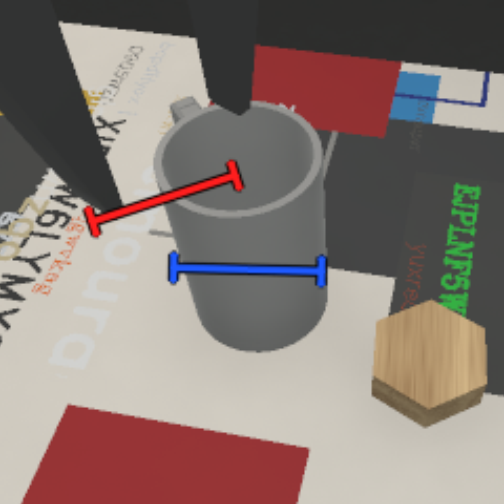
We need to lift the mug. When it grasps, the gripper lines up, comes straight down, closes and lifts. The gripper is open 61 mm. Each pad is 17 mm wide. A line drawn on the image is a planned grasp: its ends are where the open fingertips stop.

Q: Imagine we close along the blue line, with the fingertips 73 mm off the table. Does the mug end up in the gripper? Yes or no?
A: No
